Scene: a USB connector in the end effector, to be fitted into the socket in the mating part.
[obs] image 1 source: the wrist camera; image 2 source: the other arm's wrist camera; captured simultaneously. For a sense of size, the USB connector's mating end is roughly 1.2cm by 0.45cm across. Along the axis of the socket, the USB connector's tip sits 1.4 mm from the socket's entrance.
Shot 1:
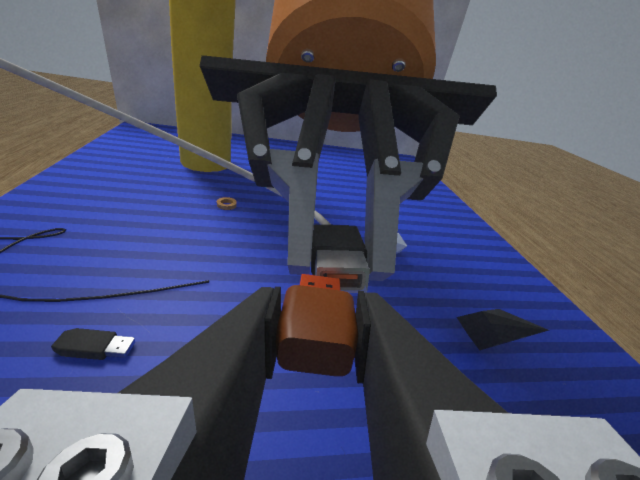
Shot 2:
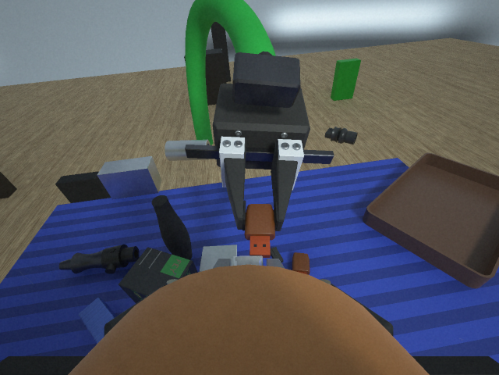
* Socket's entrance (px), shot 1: [342, 280]
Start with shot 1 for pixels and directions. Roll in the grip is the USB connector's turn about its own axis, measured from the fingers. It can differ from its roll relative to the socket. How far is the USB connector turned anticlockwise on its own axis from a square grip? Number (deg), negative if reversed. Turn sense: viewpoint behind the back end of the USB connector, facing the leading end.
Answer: -5
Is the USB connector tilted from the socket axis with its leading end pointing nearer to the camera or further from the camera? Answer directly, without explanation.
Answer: Further
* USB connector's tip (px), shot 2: [260, 256]
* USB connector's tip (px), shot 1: [319, 282]
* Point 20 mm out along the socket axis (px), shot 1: [350, 319]
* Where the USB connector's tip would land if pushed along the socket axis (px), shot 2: [260, 258]
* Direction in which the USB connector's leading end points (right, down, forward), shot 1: [0.02, -0.36, 0.93]
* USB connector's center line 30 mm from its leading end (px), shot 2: [259, 211]
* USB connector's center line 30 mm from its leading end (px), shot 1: [316, 346]
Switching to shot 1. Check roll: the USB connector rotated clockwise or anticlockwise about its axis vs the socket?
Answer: Clockwise
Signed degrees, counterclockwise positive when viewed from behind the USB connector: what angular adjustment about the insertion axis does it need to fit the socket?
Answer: +5
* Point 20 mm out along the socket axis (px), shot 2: [246, 227]
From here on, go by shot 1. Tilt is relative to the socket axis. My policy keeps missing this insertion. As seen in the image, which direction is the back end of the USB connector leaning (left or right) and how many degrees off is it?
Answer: Left, 3 degrees
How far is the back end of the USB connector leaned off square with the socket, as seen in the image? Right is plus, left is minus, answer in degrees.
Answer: -3°
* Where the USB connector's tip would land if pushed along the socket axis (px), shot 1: [319, 280]
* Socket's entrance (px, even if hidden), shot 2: [247, 258]
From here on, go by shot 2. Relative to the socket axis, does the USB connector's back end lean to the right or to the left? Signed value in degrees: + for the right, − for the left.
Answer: 3
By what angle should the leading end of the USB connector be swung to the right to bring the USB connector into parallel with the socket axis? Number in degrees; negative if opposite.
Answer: 3
